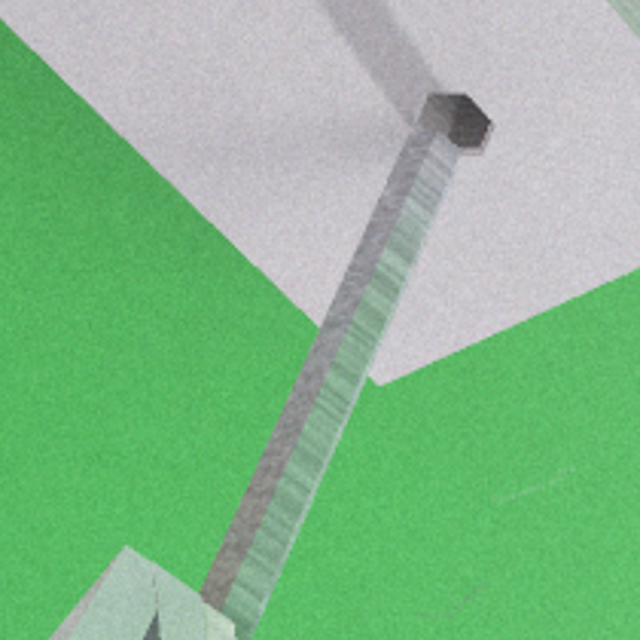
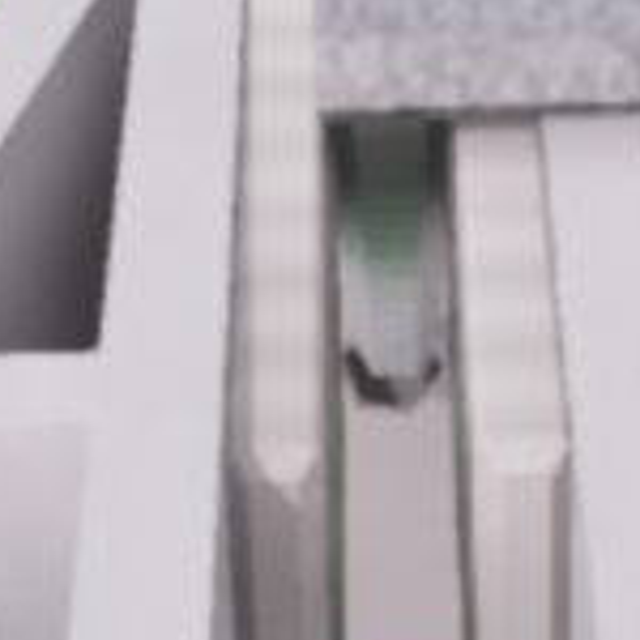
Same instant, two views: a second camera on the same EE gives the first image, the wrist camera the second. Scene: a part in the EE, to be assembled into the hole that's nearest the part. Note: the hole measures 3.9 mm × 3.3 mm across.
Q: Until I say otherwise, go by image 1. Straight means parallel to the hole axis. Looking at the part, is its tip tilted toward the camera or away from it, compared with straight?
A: toward
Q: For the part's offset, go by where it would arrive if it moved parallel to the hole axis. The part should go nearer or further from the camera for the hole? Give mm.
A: Nearer, 0.6 mm.
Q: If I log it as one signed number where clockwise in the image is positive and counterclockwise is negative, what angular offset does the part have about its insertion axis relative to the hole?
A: -9°
